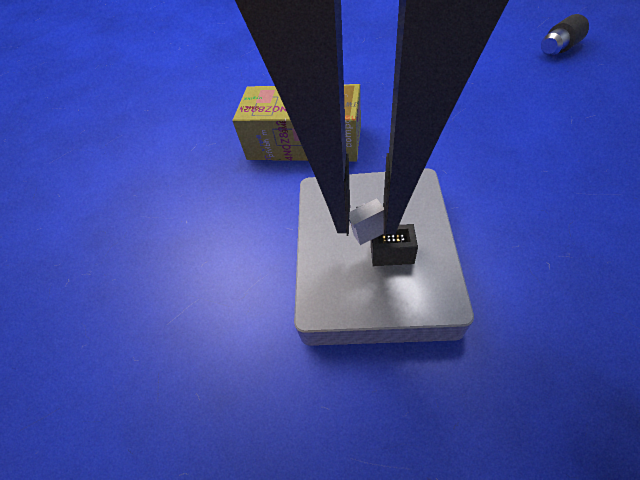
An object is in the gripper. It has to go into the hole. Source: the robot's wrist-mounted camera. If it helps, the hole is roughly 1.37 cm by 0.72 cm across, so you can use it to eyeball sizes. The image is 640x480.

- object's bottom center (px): (370, 234)
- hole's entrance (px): (393, 236)
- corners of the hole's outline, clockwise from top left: (377, 230), (408, 228), (410, 241), (378, 243)
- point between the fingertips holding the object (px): (366, 221)
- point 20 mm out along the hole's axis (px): (396, 207)
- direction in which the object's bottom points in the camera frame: [0.23, 0.56, 0.79]
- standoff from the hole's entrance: 1.3 mm
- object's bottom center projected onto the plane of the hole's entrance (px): (369, 235)
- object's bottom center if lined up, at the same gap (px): (393, 234)
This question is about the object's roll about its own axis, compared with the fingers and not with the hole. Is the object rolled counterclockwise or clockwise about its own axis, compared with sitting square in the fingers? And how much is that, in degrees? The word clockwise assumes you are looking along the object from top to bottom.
28 deg counterclockwise
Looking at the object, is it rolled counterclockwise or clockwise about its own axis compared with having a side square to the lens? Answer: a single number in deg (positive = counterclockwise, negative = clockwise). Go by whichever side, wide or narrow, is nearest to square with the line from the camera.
18
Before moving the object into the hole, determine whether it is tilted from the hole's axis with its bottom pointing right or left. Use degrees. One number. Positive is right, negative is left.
7
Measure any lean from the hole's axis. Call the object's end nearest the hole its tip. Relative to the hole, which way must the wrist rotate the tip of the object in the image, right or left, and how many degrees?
Left, 7 degrees
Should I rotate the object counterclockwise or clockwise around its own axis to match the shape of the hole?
clockwise
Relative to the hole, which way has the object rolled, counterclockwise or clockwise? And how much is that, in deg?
23 deg counterclockwise
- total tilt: 7 deg
